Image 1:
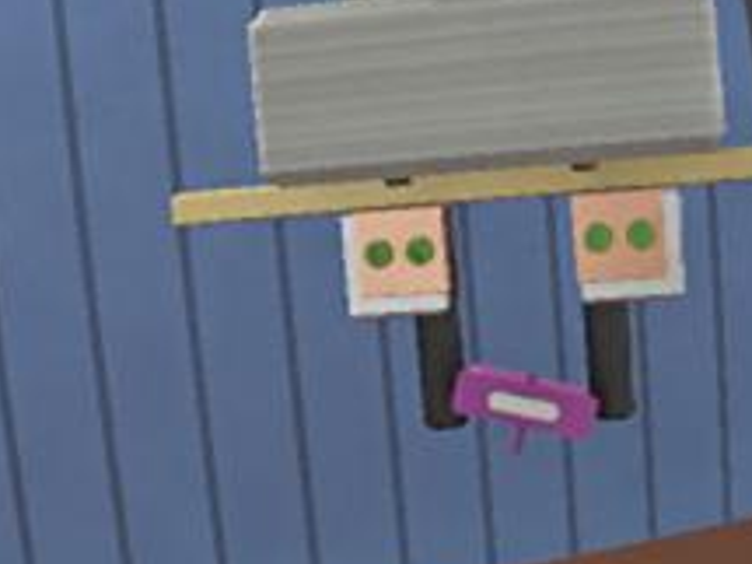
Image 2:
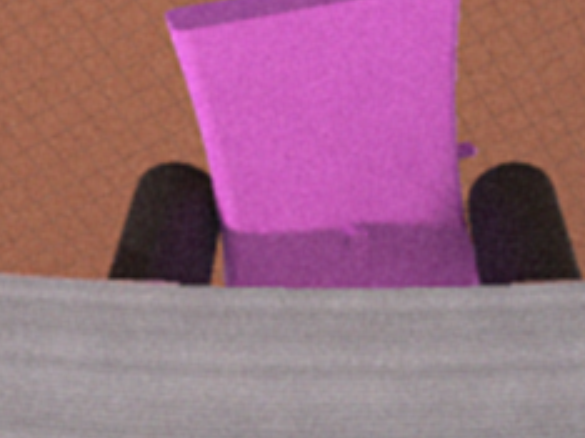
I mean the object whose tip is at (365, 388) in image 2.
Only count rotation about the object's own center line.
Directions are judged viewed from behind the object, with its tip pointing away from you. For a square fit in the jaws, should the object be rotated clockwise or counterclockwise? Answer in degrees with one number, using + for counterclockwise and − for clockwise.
-16
